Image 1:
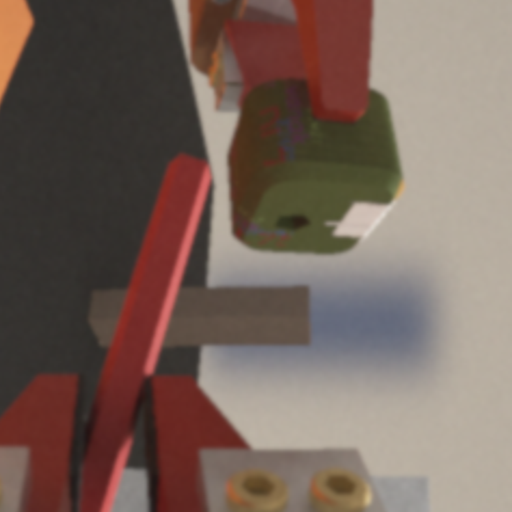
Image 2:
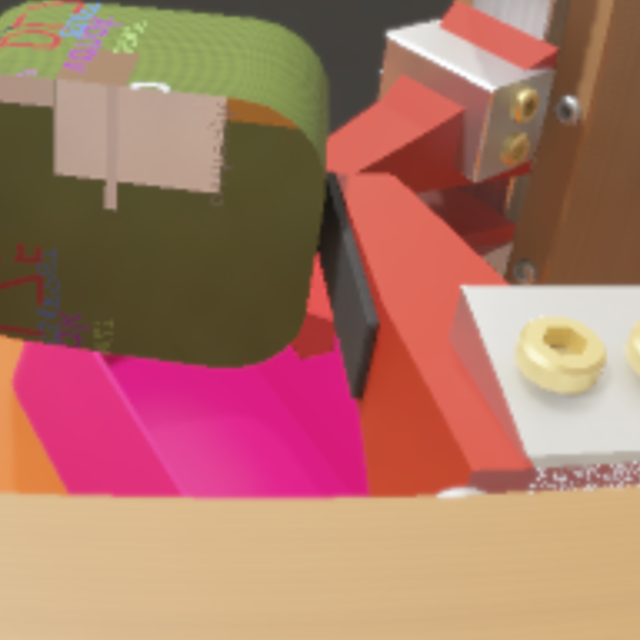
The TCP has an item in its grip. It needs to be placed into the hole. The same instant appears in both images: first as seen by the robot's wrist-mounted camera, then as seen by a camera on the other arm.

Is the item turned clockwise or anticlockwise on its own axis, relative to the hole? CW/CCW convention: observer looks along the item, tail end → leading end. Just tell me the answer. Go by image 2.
clockwise
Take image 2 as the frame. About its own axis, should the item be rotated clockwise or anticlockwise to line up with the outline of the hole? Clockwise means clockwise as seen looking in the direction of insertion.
anticlockwise
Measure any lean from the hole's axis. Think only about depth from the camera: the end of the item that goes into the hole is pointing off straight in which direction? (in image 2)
Toward the camera
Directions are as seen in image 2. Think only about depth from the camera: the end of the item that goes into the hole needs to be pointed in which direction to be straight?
Away from the camera
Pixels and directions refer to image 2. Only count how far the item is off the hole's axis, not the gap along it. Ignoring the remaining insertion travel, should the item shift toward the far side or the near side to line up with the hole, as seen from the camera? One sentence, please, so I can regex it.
It should shift toward the near side.
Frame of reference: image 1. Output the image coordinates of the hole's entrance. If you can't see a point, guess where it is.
[292, 222]
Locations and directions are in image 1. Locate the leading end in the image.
[191, 165]
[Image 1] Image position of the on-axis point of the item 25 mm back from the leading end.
[147, 307]
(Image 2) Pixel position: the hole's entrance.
[141, 160]
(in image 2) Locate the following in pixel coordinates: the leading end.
[311, 335]
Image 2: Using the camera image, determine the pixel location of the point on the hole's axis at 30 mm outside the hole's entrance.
[181, 51]
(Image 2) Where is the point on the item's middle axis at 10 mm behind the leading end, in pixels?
[310, 305]
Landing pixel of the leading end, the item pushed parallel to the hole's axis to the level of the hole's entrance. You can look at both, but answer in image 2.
[311, 341]
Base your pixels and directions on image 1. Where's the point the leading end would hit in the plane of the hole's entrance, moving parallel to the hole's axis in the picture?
[191, 159]
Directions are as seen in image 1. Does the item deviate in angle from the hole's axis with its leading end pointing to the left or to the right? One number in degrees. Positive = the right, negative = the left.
16
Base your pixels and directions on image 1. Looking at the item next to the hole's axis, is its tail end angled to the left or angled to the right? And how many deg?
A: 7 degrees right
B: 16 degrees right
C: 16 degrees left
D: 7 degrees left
C
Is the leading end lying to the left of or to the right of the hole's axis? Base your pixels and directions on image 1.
left
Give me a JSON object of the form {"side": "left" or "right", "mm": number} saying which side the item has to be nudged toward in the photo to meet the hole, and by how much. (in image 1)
{"side": "right", "mm": 17}
